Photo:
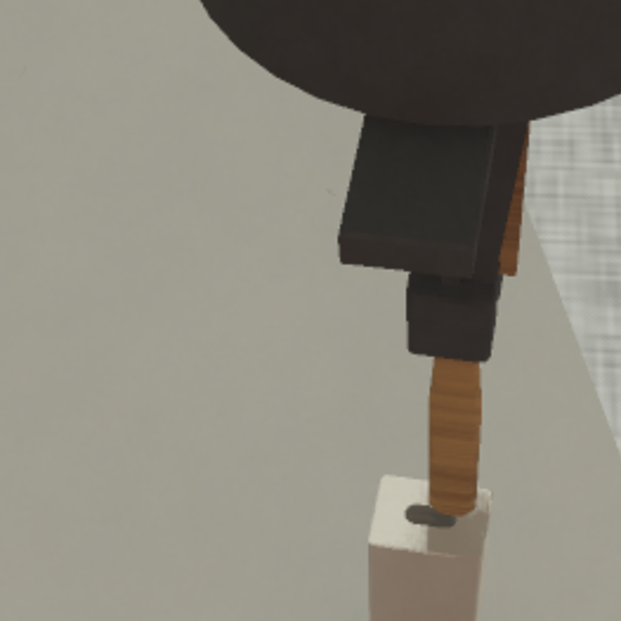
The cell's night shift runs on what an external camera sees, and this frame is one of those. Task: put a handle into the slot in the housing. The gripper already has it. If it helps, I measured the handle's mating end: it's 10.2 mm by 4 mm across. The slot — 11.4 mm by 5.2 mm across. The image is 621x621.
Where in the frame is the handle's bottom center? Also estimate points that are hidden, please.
[451, 510]
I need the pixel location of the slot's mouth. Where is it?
[430, 516]
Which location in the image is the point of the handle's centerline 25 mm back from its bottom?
[453, 457]
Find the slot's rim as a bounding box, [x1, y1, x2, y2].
[404, 504, 456, 528]
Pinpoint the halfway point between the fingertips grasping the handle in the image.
[456, 305]
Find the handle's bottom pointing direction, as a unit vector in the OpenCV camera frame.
[0.11, 0.47, 0.88]
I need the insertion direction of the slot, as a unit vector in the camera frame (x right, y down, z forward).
[0.07, 0.58, 0.81]
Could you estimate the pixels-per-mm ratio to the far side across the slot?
3.9
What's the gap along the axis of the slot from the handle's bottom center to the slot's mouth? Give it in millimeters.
3.2 mm
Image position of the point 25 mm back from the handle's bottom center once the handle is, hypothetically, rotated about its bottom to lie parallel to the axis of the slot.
[456, 443]
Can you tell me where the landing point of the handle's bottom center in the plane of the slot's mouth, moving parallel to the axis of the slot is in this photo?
[451, 518]
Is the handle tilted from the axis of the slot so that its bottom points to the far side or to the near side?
far side
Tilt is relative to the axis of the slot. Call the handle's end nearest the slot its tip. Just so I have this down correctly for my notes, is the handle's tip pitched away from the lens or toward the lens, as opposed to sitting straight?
Away
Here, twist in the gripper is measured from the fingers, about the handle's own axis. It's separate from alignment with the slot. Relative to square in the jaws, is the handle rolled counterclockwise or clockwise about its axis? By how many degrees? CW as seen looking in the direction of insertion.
0°
